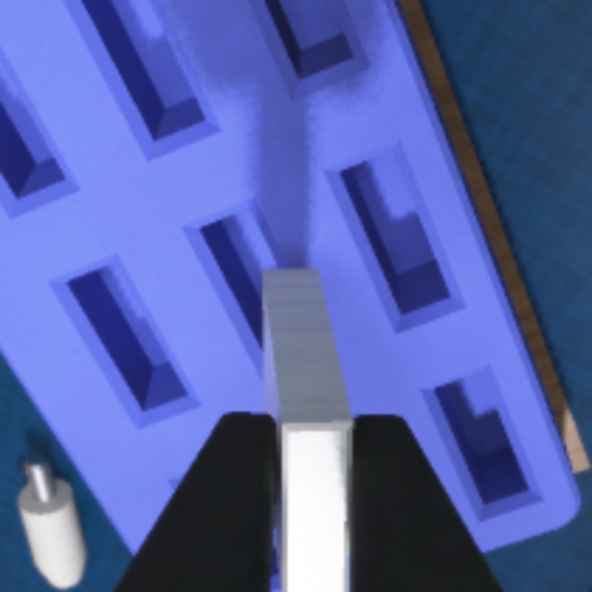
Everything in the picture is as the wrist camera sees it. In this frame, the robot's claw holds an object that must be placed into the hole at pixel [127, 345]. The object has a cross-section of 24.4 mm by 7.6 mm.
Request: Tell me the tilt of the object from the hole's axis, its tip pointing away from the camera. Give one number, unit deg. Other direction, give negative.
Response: 4
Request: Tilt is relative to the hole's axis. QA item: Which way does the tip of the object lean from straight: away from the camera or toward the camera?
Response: The tip leans 4° away from the camera.
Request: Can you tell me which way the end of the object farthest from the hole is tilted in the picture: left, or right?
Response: Right
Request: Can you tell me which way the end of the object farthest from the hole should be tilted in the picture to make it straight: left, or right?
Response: Left
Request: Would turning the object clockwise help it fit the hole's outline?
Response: No.
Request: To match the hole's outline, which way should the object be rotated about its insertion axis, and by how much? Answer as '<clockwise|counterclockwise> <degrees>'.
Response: counterclockwise 24
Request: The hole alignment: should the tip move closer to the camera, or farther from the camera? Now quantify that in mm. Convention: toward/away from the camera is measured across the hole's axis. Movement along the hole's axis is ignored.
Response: Farther, 12.7 mm
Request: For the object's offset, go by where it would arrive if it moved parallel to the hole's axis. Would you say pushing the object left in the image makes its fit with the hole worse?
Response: No
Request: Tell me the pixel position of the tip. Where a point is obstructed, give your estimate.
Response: (289, 348)
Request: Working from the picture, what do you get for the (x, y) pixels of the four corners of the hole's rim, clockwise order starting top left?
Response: (63, 286), (112, 267), (187, 400), (141, 417)
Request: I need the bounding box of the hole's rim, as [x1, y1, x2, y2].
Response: [63, 267, 187, 417]
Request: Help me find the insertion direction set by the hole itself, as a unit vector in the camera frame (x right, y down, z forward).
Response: [-0.01, -0.55, 0.83]
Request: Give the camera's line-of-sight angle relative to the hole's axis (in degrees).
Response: 30°
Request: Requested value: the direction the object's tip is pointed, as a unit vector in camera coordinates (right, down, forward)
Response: [-0.11, -0.52, 0.85]
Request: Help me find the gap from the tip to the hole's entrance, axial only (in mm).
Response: 14.9 mm
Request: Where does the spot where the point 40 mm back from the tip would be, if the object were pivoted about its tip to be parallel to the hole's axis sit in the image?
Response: (281, 517)
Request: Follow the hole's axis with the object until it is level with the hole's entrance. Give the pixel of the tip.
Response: (292, 300)
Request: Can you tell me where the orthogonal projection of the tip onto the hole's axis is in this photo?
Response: (113, 395)
